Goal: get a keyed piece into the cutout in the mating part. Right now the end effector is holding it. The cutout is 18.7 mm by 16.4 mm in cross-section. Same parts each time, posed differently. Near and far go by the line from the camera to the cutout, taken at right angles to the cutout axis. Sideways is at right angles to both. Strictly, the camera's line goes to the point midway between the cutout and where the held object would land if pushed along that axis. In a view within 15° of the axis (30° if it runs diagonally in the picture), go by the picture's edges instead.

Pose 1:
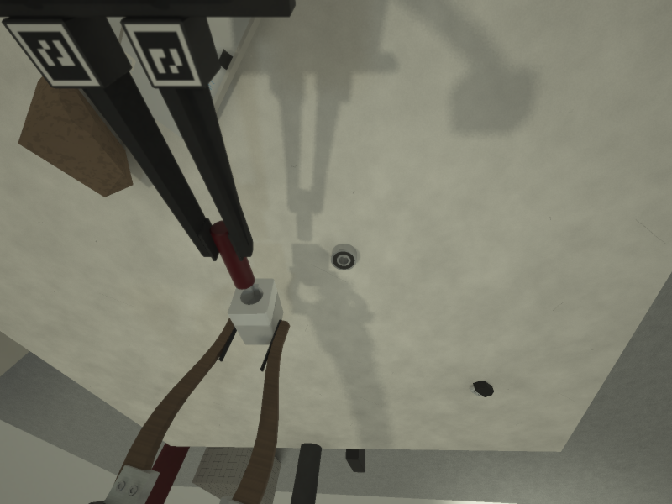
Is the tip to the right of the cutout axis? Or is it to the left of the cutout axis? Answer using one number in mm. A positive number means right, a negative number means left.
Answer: -0.8

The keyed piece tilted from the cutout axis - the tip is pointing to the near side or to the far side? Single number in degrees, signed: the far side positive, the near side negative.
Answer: 0

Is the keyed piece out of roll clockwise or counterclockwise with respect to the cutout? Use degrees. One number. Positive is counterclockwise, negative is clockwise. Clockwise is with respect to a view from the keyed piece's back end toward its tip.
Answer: -2

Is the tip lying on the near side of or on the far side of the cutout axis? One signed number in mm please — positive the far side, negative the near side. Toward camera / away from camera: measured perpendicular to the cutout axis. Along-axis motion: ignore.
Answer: 6.0
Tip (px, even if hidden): [245, 282]

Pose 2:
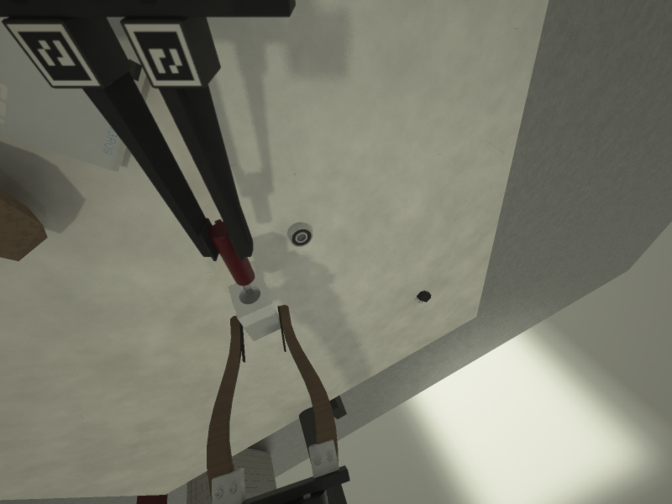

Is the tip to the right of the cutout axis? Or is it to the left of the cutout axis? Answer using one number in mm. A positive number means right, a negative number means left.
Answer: 2.6

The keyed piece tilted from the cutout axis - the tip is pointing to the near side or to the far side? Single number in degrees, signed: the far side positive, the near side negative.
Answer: 0

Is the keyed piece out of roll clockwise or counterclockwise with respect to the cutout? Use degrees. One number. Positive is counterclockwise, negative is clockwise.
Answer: 1

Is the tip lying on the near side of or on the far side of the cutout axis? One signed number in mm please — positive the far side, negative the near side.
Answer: 1.4
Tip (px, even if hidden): [245, 278]

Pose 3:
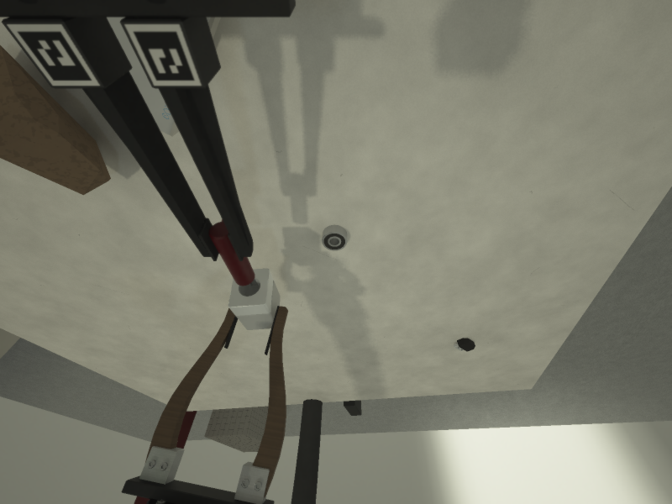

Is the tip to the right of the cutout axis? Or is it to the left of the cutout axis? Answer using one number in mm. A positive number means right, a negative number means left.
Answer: 0.5

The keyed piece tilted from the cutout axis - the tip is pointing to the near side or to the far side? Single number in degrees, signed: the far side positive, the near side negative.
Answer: -1

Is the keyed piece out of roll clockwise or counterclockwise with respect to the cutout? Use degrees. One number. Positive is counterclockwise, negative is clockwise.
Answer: -2

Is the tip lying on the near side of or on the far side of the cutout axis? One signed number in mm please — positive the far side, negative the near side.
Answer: 0.7
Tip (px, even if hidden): [245, 278]

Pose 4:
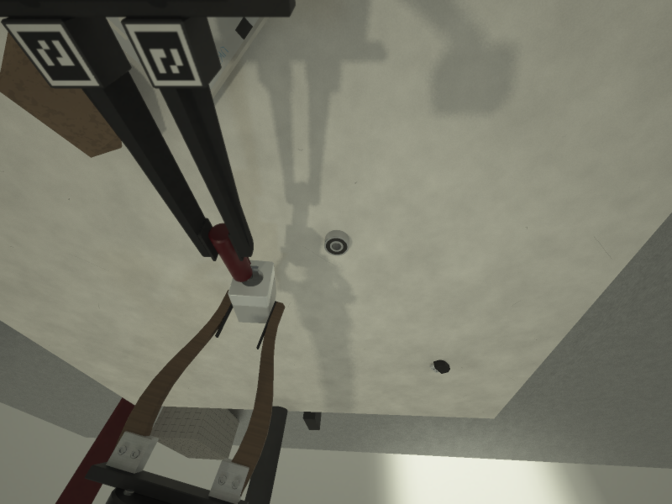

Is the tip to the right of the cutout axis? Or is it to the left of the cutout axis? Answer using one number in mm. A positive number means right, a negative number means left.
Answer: -5.7

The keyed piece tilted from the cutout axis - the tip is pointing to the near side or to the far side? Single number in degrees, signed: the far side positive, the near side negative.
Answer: 5

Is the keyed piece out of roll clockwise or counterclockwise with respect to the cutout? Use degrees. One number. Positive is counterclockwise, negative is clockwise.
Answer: -19

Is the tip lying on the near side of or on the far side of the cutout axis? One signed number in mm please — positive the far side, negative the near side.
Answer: 2.5
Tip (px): [242, 273]

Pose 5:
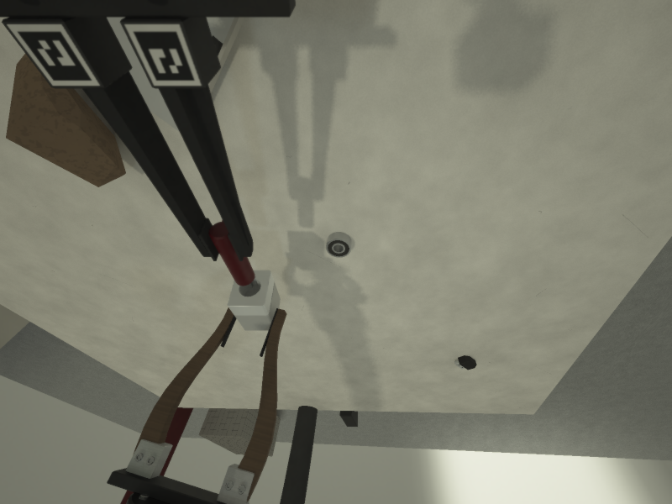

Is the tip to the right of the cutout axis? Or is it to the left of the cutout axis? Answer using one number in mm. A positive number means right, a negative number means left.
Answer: 0.0

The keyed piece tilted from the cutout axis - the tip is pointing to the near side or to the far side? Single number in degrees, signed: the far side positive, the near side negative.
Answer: 0

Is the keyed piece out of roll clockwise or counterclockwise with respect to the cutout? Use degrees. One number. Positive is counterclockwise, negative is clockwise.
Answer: 0

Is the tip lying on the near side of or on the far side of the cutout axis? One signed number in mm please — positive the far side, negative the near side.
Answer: 0.0
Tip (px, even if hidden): [245, 278]

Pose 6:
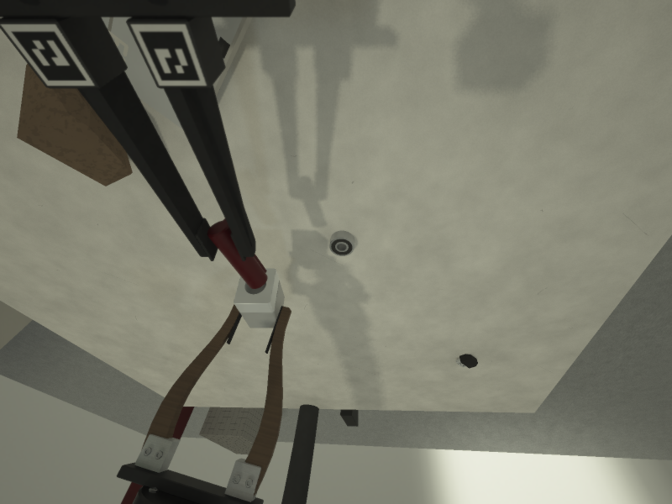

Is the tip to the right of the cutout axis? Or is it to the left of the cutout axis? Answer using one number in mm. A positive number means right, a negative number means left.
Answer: 3.1

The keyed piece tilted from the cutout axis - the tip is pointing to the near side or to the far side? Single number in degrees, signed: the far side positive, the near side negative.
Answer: -14

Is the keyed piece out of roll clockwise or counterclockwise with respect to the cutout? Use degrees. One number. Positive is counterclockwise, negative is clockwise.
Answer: -20

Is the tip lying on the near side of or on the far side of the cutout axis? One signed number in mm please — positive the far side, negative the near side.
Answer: -9.4
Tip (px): [258, 281]

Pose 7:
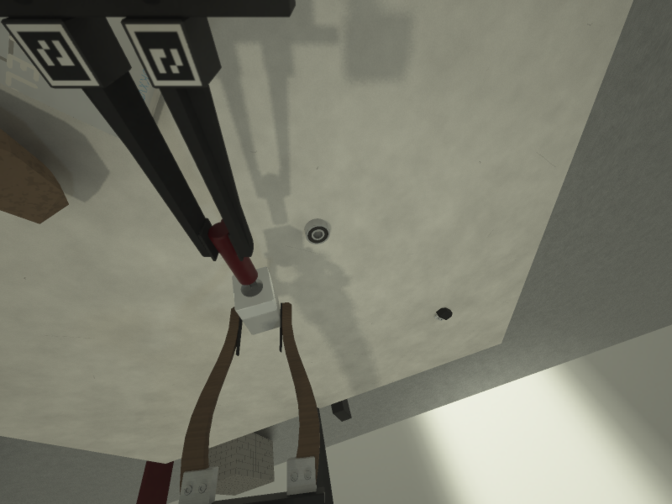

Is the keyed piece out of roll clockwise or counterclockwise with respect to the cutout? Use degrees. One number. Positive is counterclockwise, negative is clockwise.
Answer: -18

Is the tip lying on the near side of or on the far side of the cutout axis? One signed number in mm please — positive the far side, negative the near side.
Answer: 2.8
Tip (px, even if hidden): [248, 277]

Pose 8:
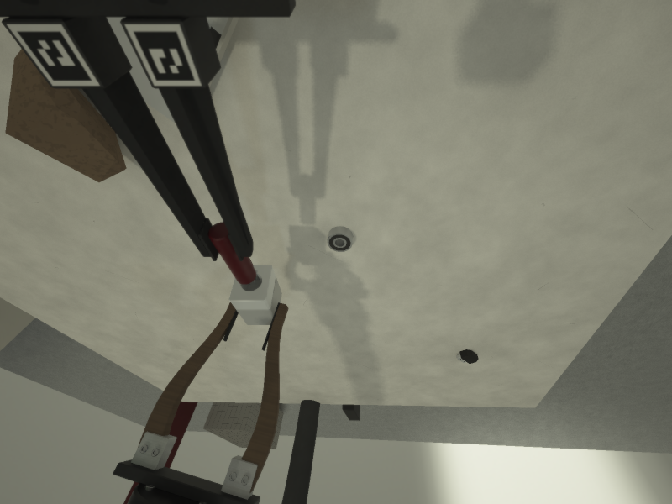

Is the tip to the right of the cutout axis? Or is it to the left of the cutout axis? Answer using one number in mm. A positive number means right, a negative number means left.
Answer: -1.2

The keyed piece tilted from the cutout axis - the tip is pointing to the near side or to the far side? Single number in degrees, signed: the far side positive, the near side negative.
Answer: 1

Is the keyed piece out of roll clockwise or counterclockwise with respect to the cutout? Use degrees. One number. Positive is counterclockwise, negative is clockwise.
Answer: -9

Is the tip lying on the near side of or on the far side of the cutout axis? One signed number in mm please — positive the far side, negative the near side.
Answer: -1.6
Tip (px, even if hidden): [246, 276]
